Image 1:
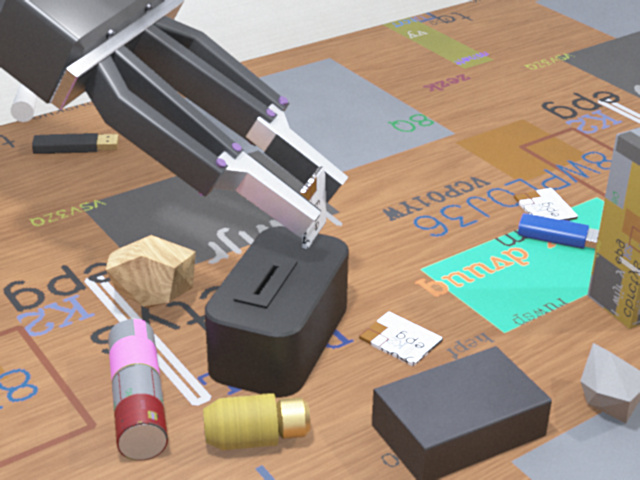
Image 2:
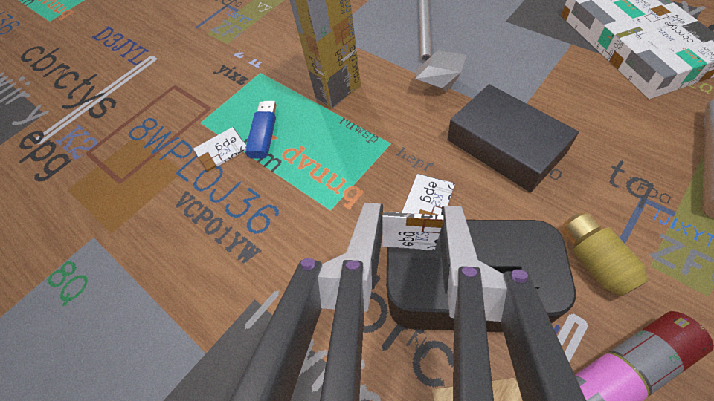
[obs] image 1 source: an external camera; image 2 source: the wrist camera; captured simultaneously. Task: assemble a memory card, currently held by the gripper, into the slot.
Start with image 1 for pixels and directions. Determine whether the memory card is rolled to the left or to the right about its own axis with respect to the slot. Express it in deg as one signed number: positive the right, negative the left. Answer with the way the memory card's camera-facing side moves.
-2
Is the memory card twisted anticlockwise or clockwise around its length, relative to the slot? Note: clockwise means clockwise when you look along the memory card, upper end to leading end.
Clockwise
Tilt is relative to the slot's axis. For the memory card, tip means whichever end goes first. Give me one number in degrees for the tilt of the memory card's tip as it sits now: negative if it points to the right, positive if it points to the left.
-2°
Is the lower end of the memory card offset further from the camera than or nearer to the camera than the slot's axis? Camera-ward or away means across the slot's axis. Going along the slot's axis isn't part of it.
Further
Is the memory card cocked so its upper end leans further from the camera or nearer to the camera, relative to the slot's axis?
Nearer
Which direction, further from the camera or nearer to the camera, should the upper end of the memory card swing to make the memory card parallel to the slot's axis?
Further
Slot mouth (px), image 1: [266, 279]
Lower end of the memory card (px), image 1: [314, 235]
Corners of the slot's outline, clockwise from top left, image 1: [273, 264], [278, 265], [258, 294], [253, 293]
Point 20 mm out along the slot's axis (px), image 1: [265, 242]
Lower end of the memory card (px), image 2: [408, 246]
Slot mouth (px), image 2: [492, 269]
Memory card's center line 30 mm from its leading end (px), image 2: [412, 217]
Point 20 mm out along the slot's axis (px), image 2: [502, 251]
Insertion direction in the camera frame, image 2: [0.10, 0.51, 0.85]
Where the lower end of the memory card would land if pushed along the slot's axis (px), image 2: [408, 248]
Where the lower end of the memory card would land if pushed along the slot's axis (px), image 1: [314, 240]
